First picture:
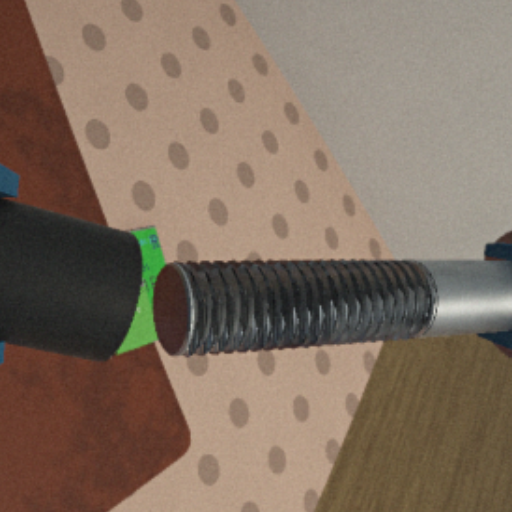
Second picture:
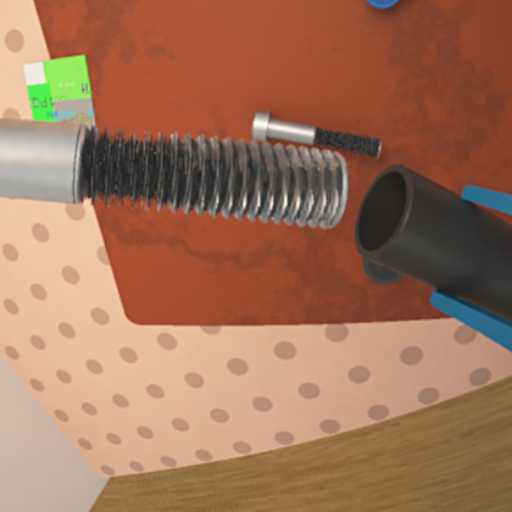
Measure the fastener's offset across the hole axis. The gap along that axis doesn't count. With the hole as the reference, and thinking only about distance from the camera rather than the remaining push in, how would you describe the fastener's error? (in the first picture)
Further from the camera than the target
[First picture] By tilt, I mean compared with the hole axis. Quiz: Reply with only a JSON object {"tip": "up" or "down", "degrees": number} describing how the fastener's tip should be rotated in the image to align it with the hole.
{"tip": "up", "degrees": 15}
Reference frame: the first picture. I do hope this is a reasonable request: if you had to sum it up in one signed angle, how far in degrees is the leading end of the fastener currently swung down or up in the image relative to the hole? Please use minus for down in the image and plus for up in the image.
-15°
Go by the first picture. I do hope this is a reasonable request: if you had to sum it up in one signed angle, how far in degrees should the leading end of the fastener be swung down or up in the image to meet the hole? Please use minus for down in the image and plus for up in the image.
+15°
